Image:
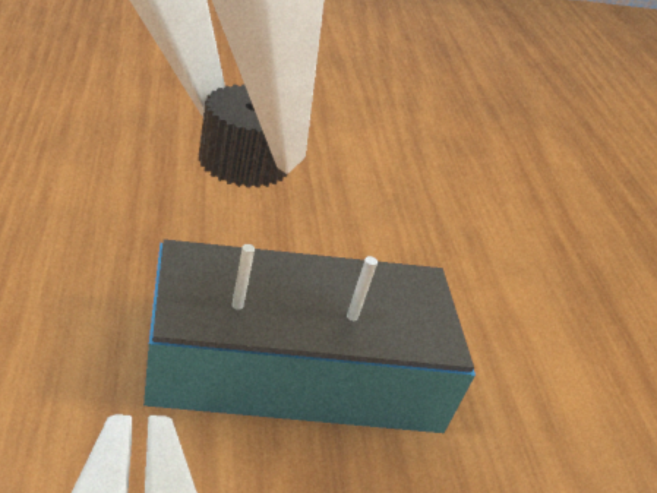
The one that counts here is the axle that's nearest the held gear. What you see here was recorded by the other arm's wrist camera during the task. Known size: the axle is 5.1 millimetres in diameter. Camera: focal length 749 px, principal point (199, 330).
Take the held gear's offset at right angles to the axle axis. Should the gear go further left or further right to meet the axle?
right

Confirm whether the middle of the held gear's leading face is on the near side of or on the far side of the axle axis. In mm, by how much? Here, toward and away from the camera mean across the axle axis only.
Near side, 9.4 mm

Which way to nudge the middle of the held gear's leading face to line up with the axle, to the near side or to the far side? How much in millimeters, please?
Far side, 9.4 mm

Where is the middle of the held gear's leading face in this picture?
(243, 162)

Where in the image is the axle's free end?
(248, 247)

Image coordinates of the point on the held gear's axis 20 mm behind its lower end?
(252, 111)

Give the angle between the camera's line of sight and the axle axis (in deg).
53°

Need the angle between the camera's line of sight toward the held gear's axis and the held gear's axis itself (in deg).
59°

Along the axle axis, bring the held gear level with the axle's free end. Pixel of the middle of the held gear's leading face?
(227, 258)
